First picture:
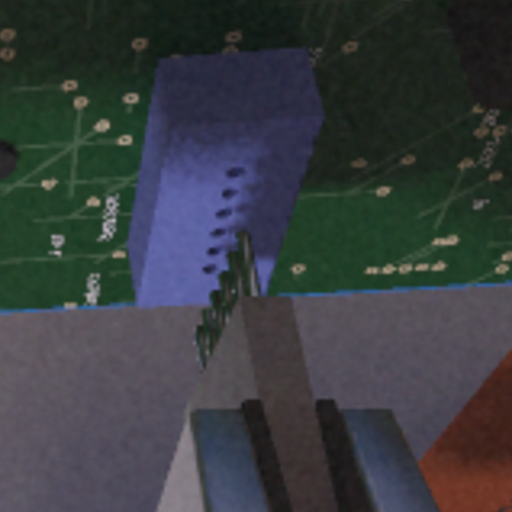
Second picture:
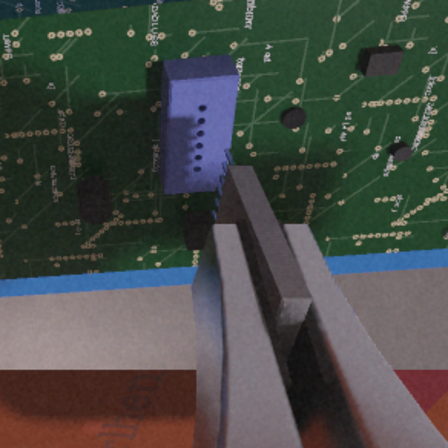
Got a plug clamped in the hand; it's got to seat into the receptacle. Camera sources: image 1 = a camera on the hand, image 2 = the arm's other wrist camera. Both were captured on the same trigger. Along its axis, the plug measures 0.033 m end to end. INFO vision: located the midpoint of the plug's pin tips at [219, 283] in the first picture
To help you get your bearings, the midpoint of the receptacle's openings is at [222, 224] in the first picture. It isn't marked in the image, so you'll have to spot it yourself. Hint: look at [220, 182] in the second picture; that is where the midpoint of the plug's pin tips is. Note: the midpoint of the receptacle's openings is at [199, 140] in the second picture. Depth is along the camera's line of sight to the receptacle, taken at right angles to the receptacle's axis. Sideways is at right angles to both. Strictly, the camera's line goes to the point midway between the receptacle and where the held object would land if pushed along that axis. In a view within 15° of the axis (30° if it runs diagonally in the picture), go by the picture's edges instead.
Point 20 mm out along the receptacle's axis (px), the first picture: [266, 440]
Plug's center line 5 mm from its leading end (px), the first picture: [230, 339]
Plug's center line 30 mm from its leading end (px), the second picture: [273, 323]
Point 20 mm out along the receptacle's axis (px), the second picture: [227, 217]
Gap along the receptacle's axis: 8.0 mm
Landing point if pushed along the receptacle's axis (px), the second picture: [209, 154]
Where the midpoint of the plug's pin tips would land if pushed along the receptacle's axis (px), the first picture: [203, 201]

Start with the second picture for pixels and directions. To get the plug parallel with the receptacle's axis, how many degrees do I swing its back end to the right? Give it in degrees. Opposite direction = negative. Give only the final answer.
0

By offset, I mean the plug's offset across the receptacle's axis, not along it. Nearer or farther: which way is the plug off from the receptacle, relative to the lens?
Farther

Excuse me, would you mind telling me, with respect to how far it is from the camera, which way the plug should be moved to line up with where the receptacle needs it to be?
Nearer the camera

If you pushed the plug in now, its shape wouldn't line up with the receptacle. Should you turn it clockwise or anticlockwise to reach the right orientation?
Turn it anticlockwise.

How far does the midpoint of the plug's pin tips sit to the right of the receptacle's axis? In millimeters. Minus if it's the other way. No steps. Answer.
0.8

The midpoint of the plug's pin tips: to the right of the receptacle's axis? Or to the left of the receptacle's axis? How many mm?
Right, 0.8 mm

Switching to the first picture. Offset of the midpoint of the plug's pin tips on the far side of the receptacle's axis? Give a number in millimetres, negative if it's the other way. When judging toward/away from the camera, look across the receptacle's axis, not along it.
-3.5

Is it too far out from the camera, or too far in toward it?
Too far in toward the camera, 3.5 mm.

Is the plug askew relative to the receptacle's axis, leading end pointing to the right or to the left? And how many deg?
0 degrees

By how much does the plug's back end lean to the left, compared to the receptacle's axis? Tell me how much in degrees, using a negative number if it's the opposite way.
0
